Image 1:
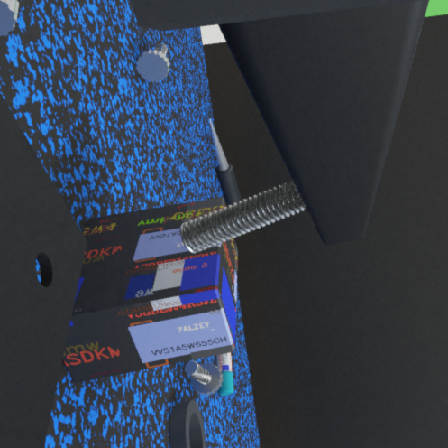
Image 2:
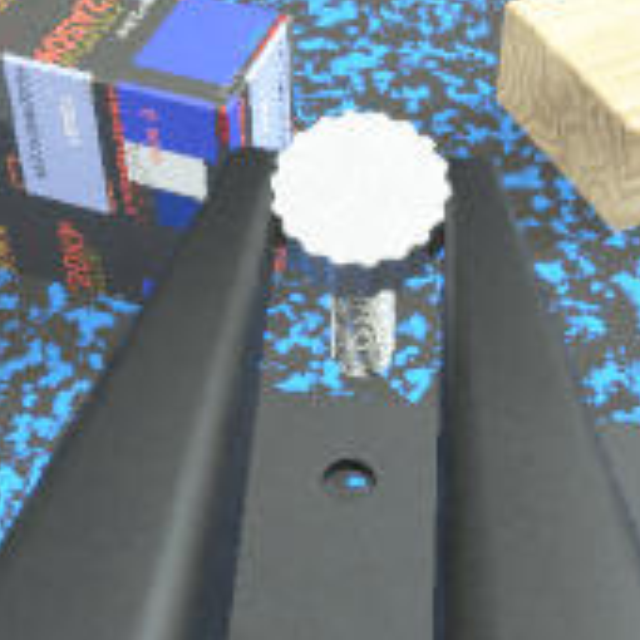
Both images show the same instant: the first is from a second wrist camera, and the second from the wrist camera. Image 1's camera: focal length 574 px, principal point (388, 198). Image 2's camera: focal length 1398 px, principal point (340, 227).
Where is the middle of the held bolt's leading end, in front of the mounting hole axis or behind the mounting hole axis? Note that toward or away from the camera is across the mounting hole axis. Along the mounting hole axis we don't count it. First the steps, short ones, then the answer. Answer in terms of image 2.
Image 2: tip at (362, 352), mounting hole at (348, 481)
Image 1: tip at (188, 238), mounting hole at (44, 269)
Let g be the gap along the axis, d the offset away from image 2's camera, and s the offset to the right in image 2
s ≈ 1.3 mm
In image 2 it looks 12.6 mm out along the axis: 0.59 g + 0.81 d - 0.01 s = 12.6
In image 1 it looks 22.5 mm out along the axis: 0.92 g + 0.31 d - 0.24 s = 22.5
Solving: g = 25.9 mm, d = -3.3 mm
Answer: in front

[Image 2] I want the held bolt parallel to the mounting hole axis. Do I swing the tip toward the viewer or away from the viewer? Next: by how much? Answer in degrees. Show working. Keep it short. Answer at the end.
If it were straight, the held bolt would be seen about 41° from end-on
It's seen about 24° from end-on
Its back end leans 41 - 24 = 17° toward the viewer, so its tip points away from the viewer
Answer: 17° toward

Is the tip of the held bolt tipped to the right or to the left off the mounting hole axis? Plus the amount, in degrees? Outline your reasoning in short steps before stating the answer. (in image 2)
Tip at (362, 352)
30 mm back along its center line: (360, 201)
If it were straight, that would be at (367, 118)
The difference has a component of 6.0 px to the left
At about 12.02 px/mm, that's 6.0 / 12.02 = 0.5 mm
Its back end leans asin(0.5 / 30) = 1° that way, so its tip points to the right
Answer: 1° right

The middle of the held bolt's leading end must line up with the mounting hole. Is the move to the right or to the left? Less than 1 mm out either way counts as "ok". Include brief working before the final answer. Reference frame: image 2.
Tip at (362, 352), mounting hole at (348, 481)
Gap along the axis ≈ 26.1 mm
Pushed straight in, it lands at (359, 506)
Its miss has a component of 11.5 px to the right
Scale that way ≈ 8.8 px/mm
Offset = 11.5 / 8.8 = 1.3 mm
Answer: left
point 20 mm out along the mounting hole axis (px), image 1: (159, 250)
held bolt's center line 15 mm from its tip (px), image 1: (264, 208)
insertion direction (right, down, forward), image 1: [-0.98, 0.16, -0.14]
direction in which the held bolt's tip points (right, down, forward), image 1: [-0.93, 0.36, 0.09]
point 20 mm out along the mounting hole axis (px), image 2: (349, 366)
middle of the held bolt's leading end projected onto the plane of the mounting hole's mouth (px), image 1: (33, 264)

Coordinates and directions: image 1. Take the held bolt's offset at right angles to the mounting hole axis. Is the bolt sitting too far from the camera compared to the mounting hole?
No

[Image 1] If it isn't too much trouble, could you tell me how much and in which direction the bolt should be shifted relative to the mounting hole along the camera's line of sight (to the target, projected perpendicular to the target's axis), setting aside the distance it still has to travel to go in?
3.6 mm away from the camera
